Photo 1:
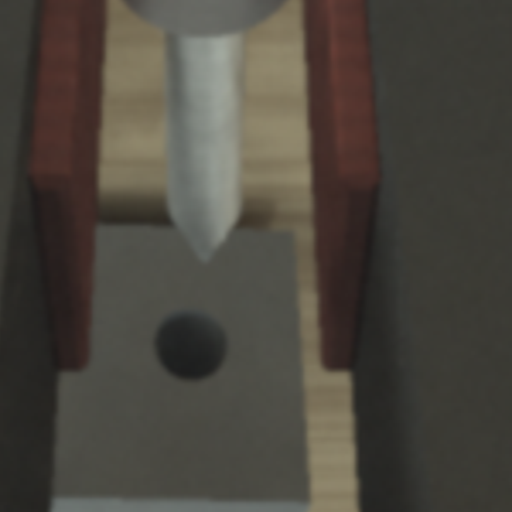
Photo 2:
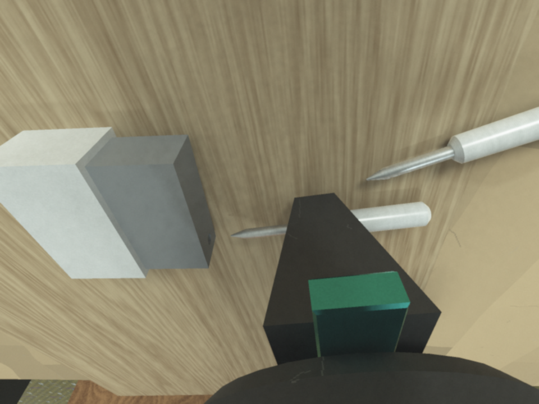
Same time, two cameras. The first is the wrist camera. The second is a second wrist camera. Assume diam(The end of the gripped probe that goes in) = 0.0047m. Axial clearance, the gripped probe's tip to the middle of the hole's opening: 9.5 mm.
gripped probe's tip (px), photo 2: (230, 235)
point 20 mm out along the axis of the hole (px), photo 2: (253, 238)
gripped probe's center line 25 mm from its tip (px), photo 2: (285, 229)
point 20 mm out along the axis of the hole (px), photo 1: (224, 202)
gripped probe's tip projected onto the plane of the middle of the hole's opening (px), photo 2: (210, 236)
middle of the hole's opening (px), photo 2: (209, 238)
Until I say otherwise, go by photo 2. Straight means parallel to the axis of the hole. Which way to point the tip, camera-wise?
Toward the camera.
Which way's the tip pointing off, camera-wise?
Away from the camera.
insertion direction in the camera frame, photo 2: [-1.00, 0.02, 0.05]
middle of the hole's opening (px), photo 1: (190, 344)
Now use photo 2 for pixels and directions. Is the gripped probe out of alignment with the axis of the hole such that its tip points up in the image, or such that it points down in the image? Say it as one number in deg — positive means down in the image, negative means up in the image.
+5.3
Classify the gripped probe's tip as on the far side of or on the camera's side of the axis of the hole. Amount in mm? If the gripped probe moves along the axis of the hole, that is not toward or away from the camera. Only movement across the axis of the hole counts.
1.1 mm to the far side
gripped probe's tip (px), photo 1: (204, 256)
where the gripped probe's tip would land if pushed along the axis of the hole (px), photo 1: (190, 320)
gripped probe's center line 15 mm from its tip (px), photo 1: (204, 133)
